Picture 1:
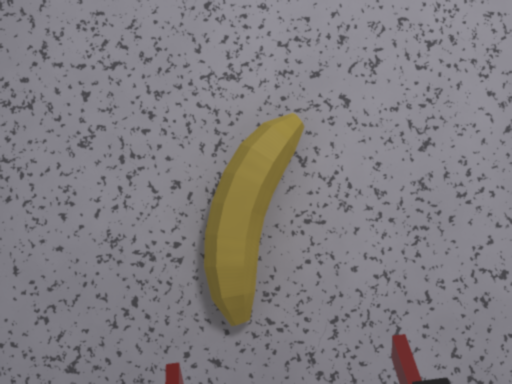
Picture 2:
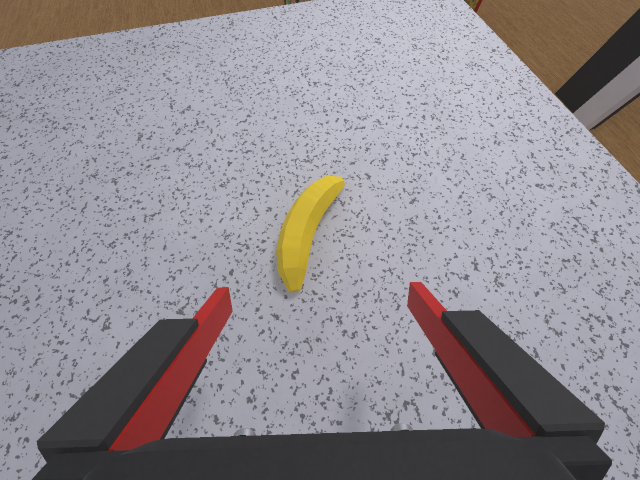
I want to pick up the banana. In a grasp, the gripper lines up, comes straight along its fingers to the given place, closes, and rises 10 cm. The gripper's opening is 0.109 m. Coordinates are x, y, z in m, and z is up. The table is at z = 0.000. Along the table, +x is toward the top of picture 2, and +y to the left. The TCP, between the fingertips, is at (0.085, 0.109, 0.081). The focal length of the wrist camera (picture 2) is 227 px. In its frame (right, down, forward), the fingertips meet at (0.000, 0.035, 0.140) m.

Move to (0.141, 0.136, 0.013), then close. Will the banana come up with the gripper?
Yes

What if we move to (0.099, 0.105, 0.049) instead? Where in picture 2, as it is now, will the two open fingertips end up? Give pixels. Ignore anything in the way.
(254, 285) and (395, 281)

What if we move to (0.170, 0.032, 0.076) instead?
(349, 185) and (490, 182)

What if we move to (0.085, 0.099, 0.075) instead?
(250, 299) and (420, 294)

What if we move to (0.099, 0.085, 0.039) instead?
(282, 288) and (416, 284)

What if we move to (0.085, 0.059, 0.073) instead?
(313, 300) and (480, 295)

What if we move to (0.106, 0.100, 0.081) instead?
(249, 266) and (416, 261)

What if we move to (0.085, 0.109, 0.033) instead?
(253, 306) and (386, 302)
